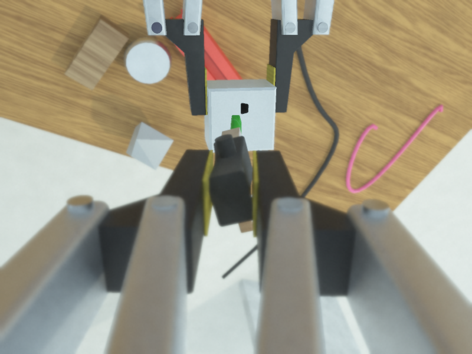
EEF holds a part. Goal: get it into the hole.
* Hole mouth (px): (244, 108)
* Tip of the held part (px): (236, 120)
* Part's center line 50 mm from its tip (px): (233, 165)
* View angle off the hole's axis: 17°
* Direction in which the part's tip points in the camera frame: [0.02, -0.39, 0.92]
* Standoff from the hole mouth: 25.0 mm
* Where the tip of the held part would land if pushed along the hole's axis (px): (227, 106)
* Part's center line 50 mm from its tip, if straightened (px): (265, 164)
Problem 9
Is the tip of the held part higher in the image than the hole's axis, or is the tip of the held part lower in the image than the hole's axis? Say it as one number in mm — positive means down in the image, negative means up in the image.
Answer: -1.4
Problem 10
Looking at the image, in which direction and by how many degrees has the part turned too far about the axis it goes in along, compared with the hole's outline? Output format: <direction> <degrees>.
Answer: counterclockwise 15
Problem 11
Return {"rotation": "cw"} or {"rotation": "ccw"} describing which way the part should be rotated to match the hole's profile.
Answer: {"rotation": "cw"}
